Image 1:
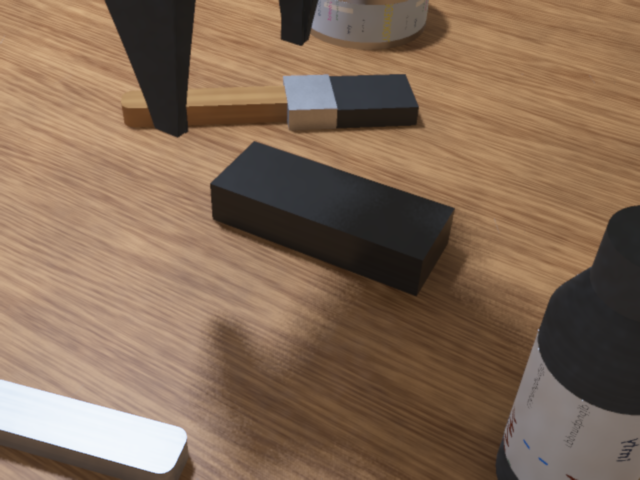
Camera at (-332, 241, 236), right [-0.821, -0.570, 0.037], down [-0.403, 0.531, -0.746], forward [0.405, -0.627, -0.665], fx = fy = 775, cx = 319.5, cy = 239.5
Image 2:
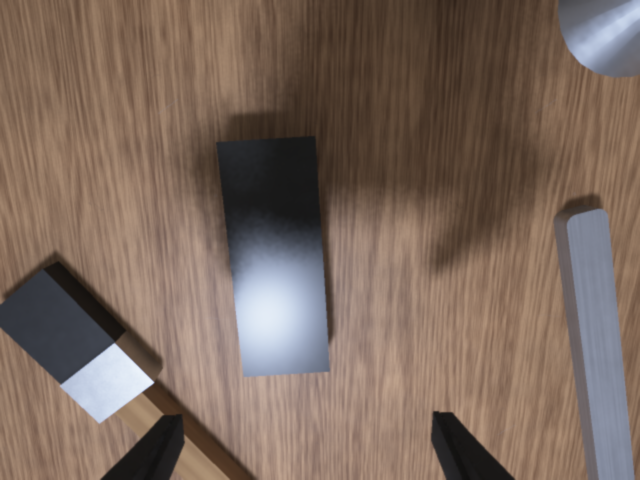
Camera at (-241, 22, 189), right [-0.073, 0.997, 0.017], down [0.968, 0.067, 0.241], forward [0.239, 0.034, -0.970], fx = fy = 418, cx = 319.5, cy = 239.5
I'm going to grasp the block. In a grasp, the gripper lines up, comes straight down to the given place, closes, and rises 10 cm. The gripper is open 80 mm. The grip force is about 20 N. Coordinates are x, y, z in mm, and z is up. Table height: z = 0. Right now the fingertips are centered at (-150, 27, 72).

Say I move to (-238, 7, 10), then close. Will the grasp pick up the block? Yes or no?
Yes
